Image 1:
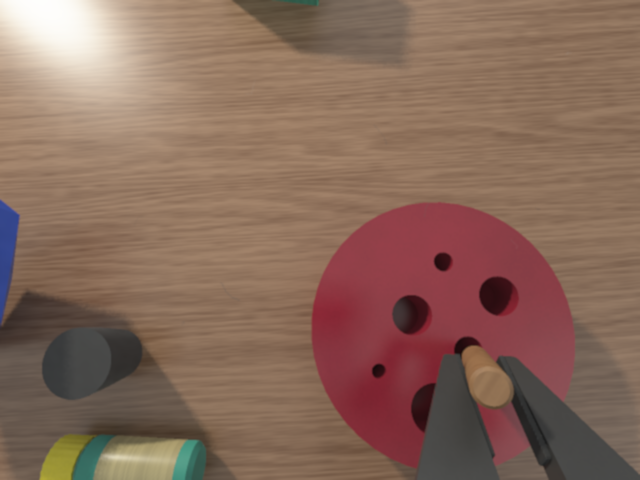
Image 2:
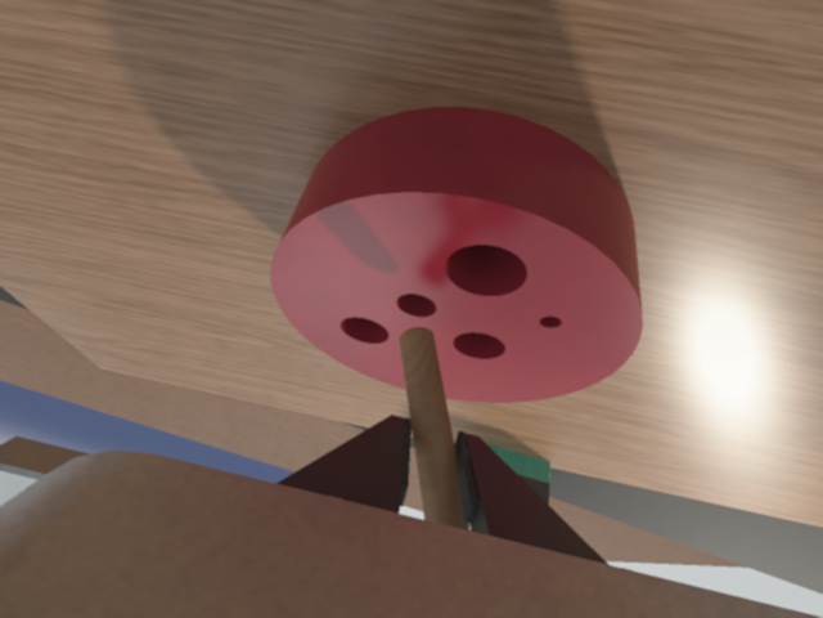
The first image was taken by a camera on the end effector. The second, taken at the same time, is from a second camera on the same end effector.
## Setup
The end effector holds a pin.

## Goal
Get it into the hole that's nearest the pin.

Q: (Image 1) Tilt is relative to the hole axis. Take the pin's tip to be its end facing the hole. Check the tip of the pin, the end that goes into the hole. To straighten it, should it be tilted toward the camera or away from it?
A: Toward the camera
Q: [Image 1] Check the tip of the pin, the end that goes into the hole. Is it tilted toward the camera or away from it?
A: Away from it
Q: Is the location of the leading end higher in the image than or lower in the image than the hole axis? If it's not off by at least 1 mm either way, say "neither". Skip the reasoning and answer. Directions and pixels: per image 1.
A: lower
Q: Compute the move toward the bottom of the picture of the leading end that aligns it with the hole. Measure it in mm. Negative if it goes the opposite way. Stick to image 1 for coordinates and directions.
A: -2
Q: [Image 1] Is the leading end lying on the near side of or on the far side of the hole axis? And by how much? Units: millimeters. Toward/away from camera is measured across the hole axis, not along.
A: near side, 1 mm
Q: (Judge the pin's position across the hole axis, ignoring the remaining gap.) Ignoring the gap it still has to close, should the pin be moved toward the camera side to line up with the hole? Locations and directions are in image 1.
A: No
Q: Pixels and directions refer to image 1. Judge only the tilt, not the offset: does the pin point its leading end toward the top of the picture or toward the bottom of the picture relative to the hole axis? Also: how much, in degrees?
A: up, 5.4°
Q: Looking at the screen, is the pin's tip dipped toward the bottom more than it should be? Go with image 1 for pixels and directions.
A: No
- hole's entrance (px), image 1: (468, 351)
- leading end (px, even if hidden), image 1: (475, 358)
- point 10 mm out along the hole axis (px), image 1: (479, 354)
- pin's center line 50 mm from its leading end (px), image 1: (490, 386)
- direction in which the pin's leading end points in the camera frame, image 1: [0.34, 0.18, 0.92]
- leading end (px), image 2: (416, 334)
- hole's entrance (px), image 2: (416, 305)
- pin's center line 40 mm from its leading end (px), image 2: (442, 494)
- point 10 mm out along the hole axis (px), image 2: (409, 336)
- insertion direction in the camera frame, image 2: [0.20, -0.82, 0.53]
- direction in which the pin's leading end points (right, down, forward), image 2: [-0.14, -0.85, 0.50]
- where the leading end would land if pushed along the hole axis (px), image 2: (422, 304)
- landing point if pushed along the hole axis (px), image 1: (464, 355)
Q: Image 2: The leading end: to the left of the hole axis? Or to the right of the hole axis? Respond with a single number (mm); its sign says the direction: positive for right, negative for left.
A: 2
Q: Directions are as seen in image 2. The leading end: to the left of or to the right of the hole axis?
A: right
